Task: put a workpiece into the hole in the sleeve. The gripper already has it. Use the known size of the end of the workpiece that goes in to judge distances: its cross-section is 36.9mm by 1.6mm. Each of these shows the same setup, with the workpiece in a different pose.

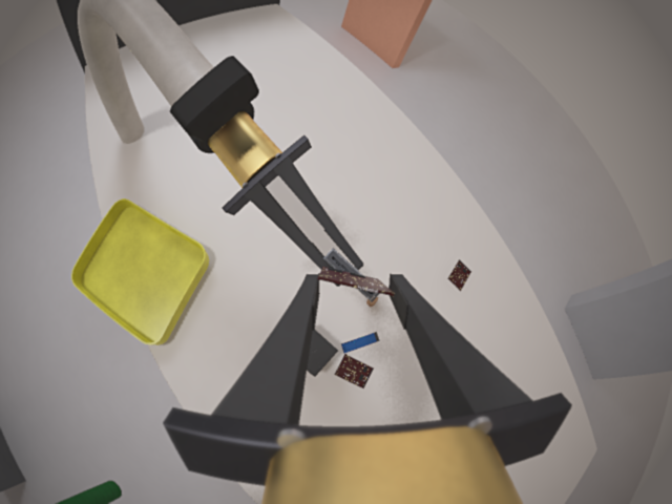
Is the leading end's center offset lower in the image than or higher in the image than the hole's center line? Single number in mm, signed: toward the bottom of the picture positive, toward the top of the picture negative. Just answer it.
-2.3
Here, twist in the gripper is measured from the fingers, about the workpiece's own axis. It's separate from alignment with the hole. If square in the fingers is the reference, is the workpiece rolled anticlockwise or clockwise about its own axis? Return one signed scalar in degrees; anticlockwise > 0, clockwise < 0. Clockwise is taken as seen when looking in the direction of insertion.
-12
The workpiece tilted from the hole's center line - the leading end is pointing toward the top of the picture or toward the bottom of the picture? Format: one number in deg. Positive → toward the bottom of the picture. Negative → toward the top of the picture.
0

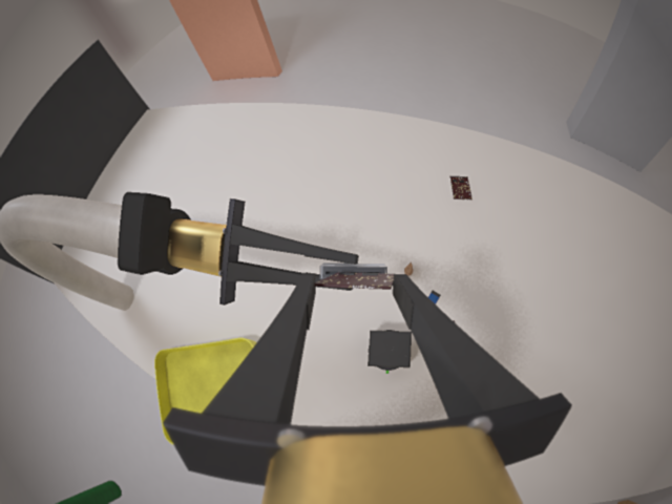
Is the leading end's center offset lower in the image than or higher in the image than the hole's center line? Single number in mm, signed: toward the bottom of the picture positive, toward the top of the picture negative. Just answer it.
-0.1
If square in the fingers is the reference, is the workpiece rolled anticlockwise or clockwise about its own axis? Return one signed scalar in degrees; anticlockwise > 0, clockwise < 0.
0
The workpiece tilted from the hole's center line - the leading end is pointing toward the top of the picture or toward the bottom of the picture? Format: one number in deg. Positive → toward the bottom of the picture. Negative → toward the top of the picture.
0

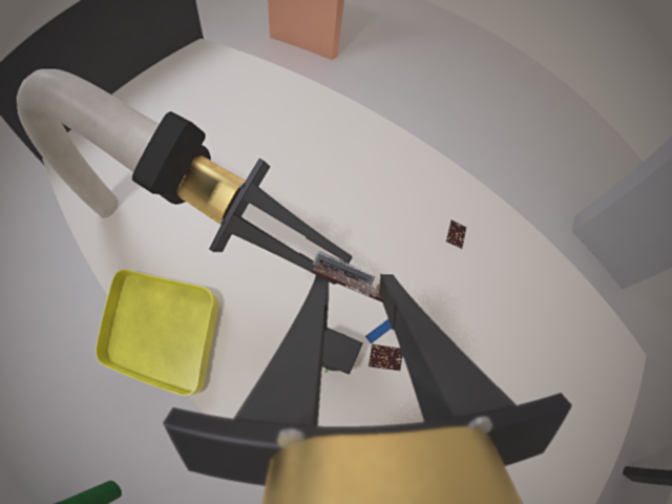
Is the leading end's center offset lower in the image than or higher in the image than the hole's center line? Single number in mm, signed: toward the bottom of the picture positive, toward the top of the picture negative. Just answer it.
0.2
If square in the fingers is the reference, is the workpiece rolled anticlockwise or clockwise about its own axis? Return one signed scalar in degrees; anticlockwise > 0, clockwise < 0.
-23
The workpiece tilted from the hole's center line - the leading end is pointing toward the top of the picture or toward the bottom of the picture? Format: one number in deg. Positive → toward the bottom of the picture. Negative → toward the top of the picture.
0

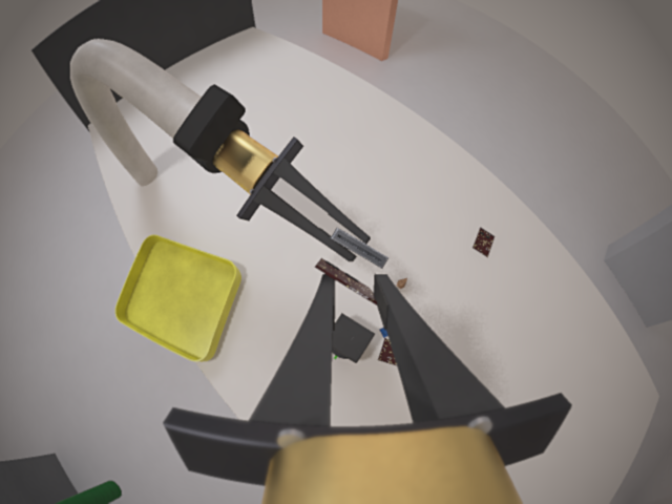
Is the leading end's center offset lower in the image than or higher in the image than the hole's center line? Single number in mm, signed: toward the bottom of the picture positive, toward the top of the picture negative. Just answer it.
16.2
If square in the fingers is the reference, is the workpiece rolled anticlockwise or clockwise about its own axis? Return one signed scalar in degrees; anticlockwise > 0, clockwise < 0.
-32
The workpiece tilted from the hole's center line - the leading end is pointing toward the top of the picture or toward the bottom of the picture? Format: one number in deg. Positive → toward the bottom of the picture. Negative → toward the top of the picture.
0

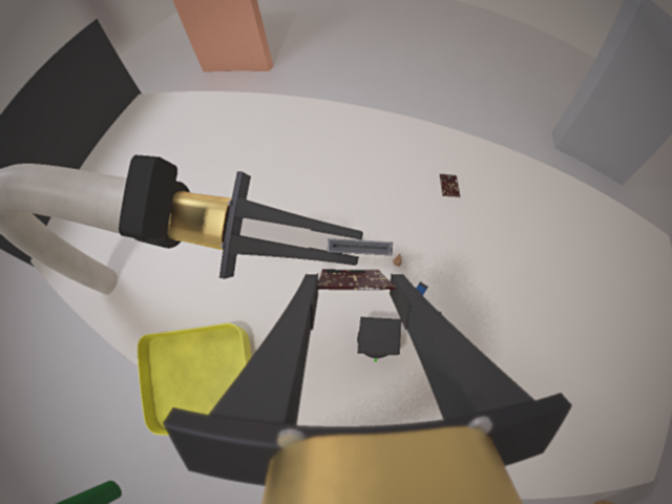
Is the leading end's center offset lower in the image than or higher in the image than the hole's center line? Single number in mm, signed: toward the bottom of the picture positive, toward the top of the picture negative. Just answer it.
14.9
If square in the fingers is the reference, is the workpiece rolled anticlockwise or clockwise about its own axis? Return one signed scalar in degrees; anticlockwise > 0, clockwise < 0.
0
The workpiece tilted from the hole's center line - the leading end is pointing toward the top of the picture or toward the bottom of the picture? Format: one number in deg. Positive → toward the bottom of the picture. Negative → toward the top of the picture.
-3

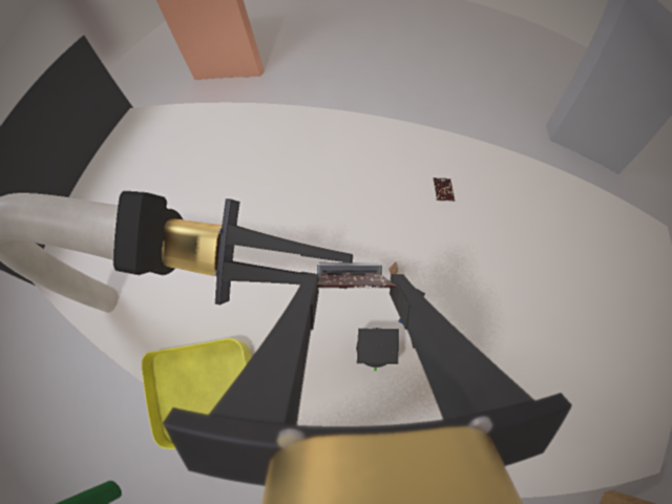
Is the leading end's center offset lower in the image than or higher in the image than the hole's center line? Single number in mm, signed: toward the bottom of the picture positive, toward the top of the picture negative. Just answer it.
0.0
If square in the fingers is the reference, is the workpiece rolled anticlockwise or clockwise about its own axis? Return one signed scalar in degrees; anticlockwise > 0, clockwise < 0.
0
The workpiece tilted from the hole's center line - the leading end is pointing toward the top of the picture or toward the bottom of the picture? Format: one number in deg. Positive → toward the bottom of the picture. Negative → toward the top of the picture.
0

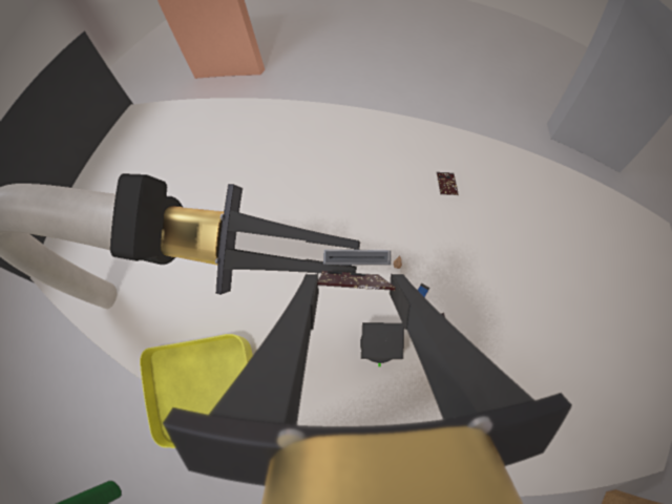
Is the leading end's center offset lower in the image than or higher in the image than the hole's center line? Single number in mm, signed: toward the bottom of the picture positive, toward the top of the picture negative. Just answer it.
10.2
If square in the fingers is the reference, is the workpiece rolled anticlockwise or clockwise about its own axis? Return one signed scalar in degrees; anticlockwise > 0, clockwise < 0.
-4
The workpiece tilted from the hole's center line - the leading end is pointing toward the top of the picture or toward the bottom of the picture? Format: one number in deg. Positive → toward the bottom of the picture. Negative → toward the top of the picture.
0

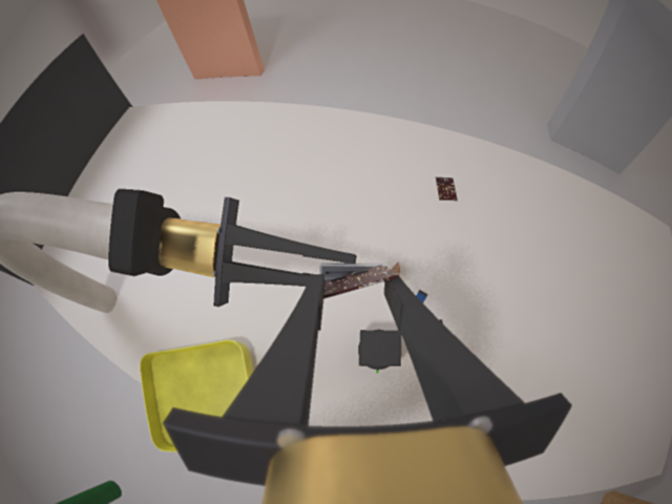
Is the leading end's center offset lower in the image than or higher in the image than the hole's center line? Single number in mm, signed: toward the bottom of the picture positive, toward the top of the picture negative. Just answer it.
0.1
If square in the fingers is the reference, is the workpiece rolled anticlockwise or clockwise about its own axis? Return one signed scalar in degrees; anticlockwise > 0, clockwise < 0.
17
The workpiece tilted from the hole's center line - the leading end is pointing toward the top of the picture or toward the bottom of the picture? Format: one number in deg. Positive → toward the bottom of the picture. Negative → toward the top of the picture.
0
